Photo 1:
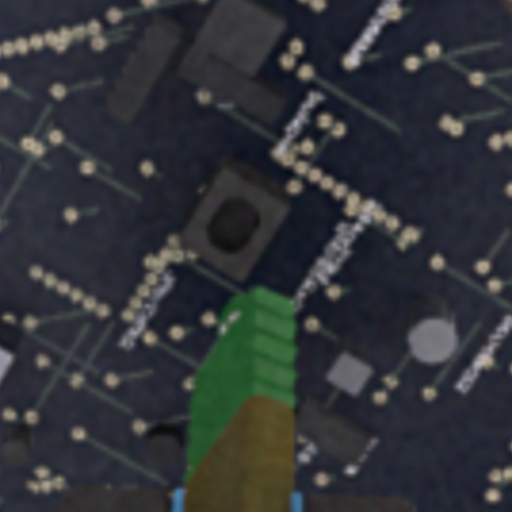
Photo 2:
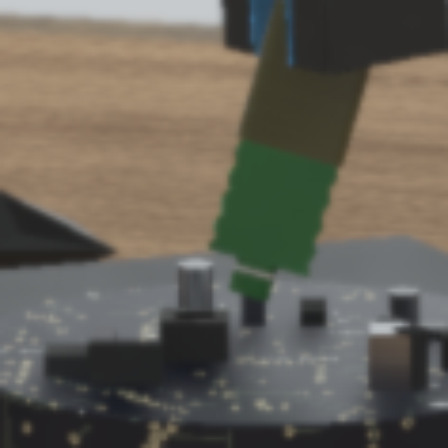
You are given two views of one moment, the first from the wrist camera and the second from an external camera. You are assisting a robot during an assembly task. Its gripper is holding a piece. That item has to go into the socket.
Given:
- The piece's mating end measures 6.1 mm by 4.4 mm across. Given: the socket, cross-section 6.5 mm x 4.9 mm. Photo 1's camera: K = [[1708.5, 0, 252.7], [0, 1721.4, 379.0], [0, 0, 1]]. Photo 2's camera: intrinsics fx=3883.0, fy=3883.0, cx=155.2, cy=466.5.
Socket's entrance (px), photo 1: [233, 225]
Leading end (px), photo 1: [243, 314]
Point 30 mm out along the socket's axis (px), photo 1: [219, 326]
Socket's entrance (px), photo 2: [194, 315]
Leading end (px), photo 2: [248, 295]
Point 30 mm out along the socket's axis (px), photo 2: [194, 109]
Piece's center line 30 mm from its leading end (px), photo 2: [305, 96]
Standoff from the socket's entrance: 1.6 mm
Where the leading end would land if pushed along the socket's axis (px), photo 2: [248, 306]
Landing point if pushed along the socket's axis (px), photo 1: [244, 309]

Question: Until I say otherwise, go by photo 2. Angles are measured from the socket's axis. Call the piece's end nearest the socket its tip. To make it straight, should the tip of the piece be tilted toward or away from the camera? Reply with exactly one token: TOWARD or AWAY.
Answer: AWAY

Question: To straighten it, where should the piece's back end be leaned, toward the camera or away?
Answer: It should be leaned toward the camera.

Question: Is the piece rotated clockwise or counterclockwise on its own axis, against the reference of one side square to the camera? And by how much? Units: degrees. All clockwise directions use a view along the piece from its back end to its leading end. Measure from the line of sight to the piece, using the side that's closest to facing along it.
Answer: Hard to tell from this view: probably between 12° clockwise and 30° counterclockwise. A closer look or another angle would help.

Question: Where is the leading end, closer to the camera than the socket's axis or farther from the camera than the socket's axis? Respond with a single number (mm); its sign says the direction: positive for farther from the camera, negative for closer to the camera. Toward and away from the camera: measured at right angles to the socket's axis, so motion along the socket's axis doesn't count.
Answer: 5.7

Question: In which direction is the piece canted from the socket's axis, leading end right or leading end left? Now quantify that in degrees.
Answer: Left, 16°

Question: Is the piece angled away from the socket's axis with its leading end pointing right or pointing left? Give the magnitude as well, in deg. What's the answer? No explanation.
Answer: Left, 16°

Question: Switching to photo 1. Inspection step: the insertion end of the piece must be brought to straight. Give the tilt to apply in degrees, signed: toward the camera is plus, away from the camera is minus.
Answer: -19°

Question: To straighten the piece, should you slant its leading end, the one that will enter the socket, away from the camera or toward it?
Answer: away
